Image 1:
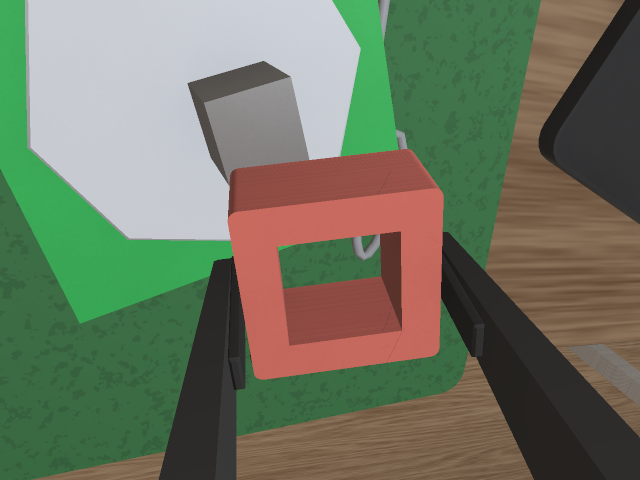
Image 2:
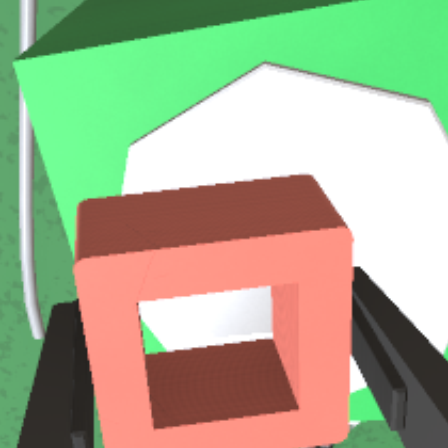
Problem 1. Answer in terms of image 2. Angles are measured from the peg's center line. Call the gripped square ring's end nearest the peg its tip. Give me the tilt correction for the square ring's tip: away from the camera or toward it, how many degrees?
Toward the camera, 4°

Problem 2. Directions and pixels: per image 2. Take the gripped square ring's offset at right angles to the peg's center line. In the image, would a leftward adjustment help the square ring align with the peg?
No

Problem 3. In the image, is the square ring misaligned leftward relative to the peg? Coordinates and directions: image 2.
Yes

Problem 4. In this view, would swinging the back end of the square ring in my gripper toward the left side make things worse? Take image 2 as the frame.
No

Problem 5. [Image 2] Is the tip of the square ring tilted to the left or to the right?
The tip is tilted to the left.

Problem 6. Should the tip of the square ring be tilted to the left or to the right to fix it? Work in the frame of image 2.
The tip should be tilted to the right.

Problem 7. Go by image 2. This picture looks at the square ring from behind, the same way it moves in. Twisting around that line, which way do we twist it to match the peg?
Counterclockwise.

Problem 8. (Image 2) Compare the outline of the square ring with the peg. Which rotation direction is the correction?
Counterclockwise

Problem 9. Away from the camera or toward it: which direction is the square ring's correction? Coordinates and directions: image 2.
Away from the camera.
